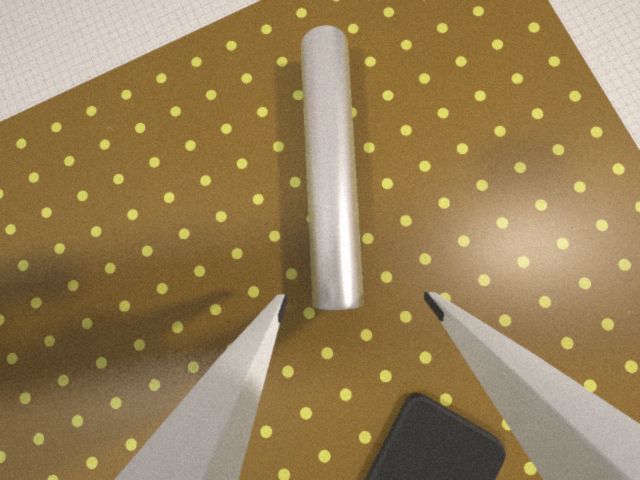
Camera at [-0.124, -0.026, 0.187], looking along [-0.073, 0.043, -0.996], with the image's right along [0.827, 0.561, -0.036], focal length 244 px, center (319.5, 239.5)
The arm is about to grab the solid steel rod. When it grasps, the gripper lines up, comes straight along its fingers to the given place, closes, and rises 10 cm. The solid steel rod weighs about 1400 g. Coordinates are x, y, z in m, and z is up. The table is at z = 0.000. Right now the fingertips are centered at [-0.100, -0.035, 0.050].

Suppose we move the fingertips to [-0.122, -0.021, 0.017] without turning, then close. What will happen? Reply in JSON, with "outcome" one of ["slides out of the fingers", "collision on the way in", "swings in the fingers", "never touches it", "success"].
{"outcome": "swings in the fingers"}

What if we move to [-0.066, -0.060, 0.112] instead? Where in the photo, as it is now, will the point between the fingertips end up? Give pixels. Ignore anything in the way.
[428, 470]

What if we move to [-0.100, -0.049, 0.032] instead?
[339, 310]

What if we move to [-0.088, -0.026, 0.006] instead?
[369, 286]
